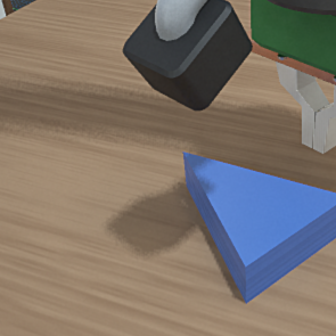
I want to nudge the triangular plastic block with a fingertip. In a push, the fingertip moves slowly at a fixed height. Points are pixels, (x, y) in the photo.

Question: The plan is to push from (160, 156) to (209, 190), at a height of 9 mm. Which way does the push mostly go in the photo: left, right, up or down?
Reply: right

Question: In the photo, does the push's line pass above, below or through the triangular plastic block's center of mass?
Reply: Through it

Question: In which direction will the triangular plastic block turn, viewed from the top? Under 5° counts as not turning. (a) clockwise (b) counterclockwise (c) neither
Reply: c
